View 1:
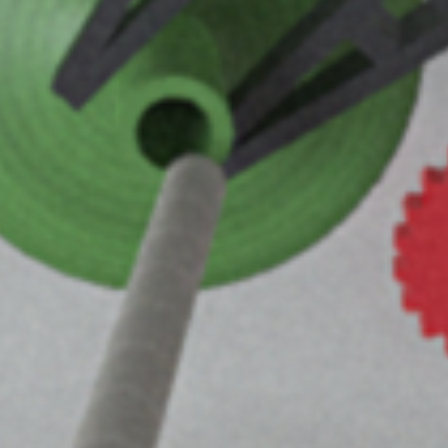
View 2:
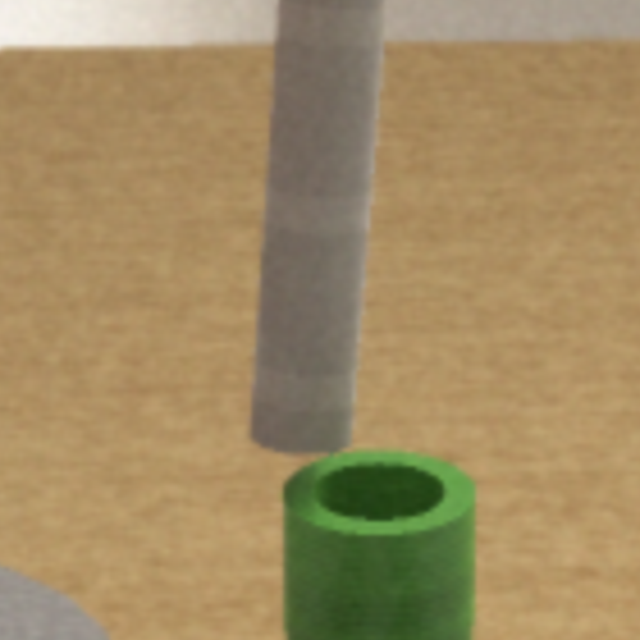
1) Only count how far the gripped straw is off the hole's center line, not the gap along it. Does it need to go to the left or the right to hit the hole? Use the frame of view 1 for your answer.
left
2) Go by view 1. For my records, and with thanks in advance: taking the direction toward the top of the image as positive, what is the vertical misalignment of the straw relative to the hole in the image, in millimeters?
-4.5 mm
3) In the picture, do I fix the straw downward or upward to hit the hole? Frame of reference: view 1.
Fix it upward in the picture.
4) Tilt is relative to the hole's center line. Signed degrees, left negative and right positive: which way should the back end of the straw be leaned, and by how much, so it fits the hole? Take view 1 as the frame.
+7°
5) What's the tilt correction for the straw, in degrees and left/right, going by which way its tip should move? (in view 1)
7° left
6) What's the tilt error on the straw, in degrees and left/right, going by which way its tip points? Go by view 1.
7° right
